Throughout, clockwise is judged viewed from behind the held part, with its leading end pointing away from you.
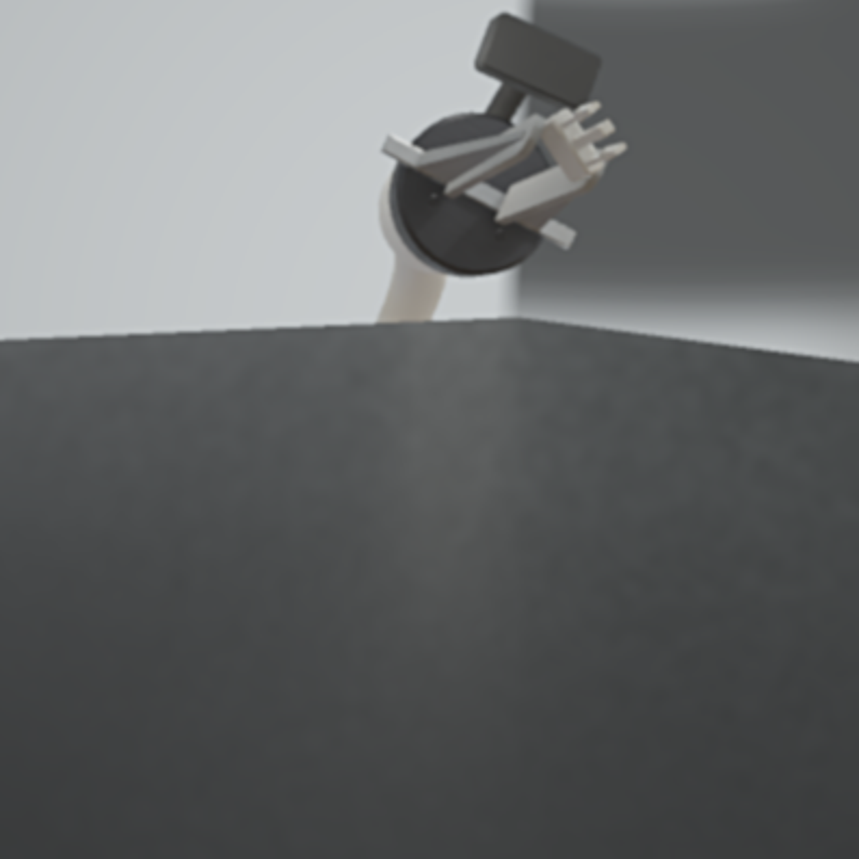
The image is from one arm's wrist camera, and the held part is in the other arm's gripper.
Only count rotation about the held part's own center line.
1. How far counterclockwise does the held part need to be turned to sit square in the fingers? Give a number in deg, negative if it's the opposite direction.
-29
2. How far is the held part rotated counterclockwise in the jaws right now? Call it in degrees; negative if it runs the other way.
29
